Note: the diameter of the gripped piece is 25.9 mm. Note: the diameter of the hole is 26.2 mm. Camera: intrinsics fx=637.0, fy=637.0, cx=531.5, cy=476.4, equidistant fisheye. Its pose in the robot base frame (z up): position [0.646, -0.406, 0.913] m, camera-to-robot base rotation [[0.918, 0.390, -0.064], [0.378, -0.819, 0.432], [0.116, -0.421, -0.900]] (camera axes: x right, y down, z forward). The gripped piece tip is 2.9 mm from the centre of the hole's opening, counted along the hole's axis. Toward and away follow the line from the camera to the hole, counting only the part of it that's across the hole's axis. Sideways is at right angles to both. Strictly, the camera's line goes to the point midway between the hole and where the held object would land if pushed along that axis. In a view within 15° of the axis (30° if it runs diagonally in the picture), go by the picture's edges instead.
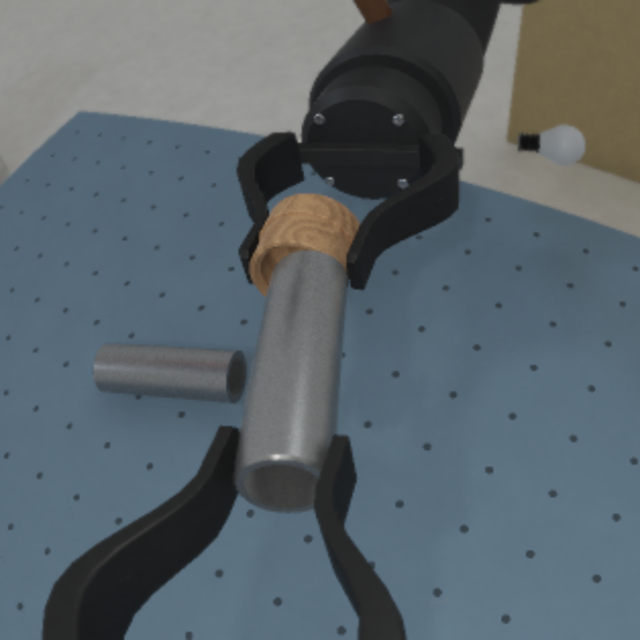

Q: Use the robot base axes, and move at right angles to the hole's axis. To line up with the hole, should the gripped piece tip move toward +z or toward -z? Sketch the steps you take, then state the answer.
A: Move to the right ≈ -4.9 mm, along [0.87, 0.25, -0.42]
Move away from the viewer ≈ 4.2 mm, along [-0.38, -0.20, -0.90]
z: -4.9 × -0.42 + 4.2 × -0.9 = -1.7 mm
So: -z
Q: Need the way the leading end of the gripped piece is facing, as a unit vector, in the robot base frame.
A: [-0.49, 0.86, -0.16]
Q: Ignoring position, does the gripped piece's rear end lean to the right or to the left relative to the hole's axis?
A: Right
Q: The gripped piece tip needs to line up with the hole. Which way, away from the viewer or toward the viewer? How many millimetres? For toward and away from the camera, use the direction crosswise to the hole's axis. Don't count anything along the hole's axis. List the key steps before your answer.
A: Leading end at (309, 281), hole at (295, 278)
Gap along the axis ≈ 2.9 mm
Pushed straight in, it lands at (311, 275)
Its miss has a component of 8.6 px toward the viewer
Scale that way ≈ 2.06 px/mm
Offset = 8.6 / 2.06 = 4.2 mm
So: Away, 4.2 mm
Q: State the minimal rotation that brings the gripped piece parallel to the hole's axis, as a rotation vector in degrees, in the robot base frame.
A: [5, 1, -11]
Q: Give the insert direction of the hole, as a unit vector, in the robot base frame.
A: [-0.31, 0.95, -0.08]
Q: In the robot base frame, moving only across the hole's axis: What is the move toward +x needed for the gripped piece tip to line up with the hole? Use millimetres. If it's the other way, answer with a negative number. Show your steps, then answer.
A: Move to the right ≈ -4.9 mm, along [0.87, 0.25, -0.42]
Move away from the viewer ≈ 4.2 mm, along [-0.38, -0.20, -0.90]
x: -4.9 × 0.87 + 4.2 × -0.38 = -5.9 mm
So: -5.9
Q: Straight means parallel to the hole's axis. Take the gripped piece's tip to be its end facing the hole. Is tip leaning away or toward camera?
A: away
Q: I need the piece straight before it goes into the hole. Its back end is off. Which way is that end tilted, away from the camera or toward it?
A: Toward the camera.
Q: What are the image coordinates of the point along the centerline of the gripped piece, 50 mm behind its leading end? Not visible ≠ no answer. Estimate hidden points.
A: (292, 396)
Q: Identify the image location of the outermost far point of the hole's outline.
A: (285, 302)
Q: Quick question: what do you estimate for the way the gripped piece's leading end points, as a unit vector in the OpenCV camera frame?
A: [-0.14, -0.83, 0.54]
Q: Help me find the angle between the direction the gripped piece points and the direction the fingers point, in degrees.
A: 13°
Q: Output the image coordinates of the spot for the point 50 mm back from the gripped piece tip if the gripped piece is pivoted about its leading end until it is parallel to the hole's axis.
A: (262, 405)
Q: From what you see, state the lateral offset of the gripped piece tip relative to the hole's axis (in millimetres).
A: 6.4 mm
